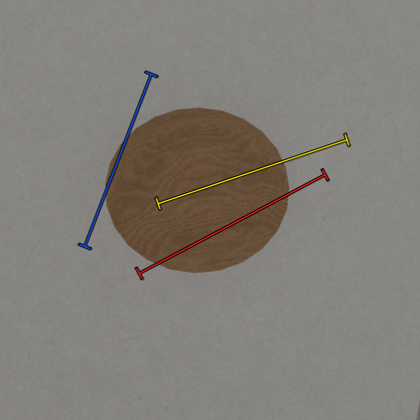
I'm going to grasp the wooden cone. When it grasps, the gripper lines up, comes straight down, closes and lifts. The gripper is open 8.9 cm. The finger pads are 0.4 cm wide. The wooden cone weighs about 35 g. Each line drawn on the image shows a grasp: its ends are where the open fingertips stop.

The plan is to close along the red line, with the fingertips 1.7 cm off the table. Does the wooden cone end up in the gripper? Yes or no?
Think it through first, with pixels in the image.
Open fingertips: (139, 273) and (325, 174)
Way in: clear.
Between the pads: nothing. They close 0.6 cm short of it.
Answer: No
